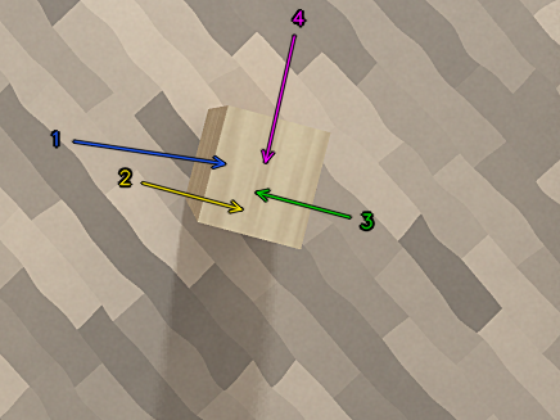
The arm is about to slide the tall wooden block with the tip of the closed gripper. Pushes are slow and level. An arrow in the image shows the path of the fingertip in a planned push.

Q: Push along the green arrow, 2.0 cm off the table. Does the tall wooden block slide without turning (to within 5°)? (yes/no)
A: no

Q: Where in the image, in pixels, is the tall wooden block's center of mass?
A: [248, 169]

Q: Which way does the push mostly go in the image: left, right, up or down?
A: left
